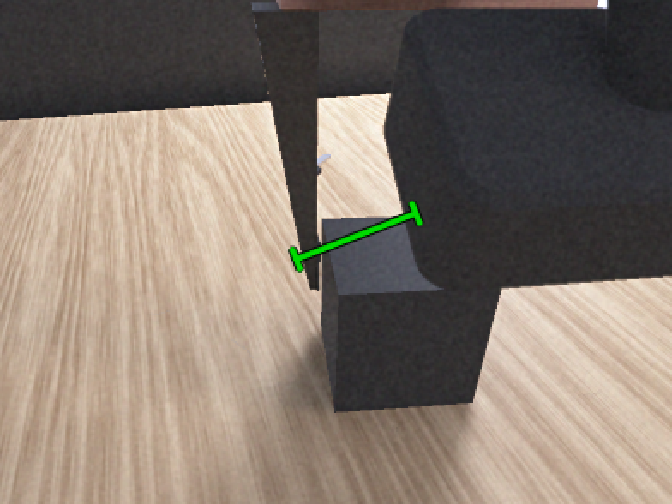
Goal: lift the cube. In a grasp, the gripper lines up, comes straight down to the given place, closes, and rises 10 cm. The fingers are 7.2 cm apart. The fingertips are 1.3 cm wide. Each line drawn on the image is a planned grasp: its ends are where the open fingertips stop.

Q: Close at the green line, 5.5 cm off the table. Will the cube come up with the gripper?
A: No
